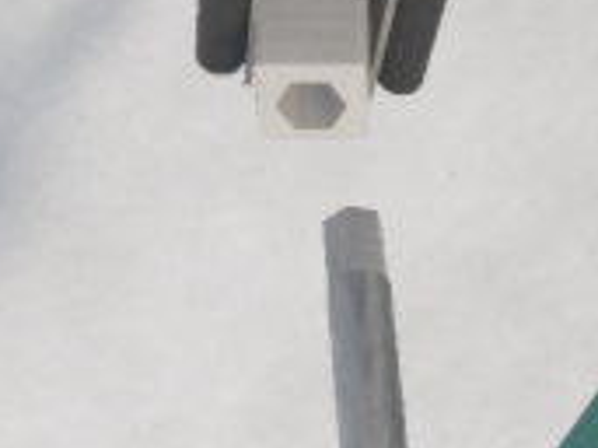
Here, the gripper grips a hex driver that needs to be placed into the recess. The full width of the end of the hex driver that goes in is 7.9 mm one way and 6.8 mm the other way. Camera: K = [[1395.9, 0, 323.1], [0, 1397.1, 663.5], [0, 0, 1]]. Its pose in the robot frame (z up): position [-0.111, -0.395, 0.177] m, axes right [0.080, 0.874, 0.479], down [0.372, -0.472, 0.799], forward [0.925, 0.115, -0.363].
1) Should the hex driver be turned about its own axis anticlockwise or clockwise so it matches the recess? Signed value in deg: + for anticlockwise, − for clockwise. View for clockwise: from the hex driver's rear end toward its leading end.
20

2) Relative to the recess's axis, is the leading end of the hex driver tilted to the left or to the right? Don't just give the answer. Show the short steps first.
Leading end at (352, 223)
30 mm back along its center line: (372, 435)
If it were straight, that would be at (344, 436)
The difference has a component of 27.5 px to the right
At about 8.75 px/mm, that's 27.5 / 8.75 = 3.1 mm
Its rear end leans asin(3.1 / 30) = 6° that way, so its leading end points to the left
So: Left

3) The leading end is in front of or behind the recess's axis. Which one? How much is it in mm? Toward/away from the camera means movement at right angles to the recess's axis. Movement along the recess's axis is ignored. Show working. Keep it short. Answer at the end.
Leading end at (352, 223), recess at (311, 105)
Gap along the axis ≈ 7.2 mm
Pushed straight in, it lands at (354, 176)
Its miss has a component of 67.9 px away from the viewer
Scale that way ≈ 5.96 px/mm
Offset = 67.9 / 5.96 = 11.4 mm
So: Behind, 11.4 mm

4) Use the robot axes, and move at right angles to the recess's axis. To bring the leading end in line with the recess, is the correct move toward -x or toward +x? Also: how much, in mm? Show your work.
Move to the right ≈ -5.6 mm, along [0.11, 0.85, 0.51]
Move away from the viewer ≈ -11.4 mm, along [0.99, -0.09, -0.05]
x: -5.6 × 0.11 + -11.4 × 0.99 = -11.9 mm
So: -x, 11.9 mm

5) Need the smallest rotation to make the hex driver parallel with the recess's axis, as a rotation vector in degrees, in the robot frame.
[6, 0, 0]

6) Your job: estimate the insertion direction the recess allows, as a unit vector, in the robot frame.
[0.00, 0.51, -0.86]
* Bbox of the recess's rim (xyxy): [276, 81, 345, 129]
